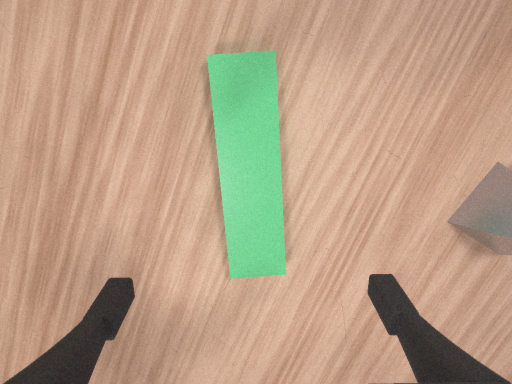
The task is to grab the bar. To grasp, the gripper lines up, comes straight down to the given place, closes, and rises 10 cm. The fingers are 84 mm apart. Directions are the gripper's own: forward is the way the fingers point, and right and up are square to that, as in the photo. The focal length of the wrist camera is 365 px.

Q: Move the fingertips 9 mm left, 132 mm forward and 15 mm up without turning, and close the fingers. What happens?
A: It's held firmly, and lifts cleanly.

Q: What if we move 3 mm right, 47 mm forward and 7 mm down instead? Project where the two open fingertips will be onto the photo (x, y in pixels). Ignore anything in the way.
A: [170, 243] and [342, 241]

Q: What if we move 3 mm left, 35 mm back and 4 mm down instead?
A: [85, 372] and [393, 367]

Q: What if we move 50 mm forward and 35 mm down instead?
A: [170, 289] and [331, 286]

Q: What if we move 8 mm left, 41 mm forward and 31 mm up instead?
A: [136, 172] and [328, 170]

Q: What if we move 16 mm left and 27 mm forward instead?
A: [115, 251] and [311, 248]

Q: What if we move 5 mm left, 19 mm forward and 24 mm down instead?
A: [141, 309] and [337, 306]

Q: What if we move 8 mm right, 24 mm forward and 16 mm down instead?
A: [173, 287] and [365, 284]
